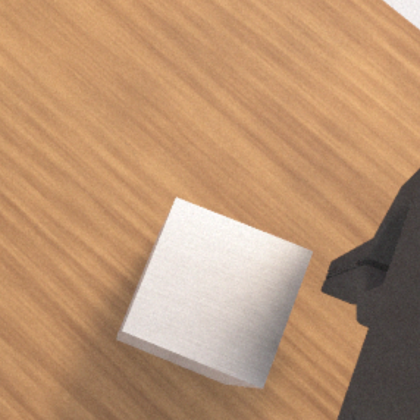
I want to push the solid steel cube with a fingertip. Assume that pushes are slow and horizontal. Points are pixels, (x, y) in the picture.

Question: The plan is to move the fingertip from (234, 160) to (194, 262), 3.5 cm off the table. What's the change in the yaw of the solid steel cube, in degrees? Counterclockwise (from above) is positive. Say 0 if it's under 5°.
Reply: 9

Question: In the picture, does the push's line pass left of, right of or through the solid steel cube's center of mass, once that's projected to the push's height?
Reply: Left of it

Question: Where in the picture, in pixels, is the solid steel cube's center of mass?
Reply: (203, 300)

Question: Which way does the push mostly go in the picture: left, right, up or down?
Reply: down
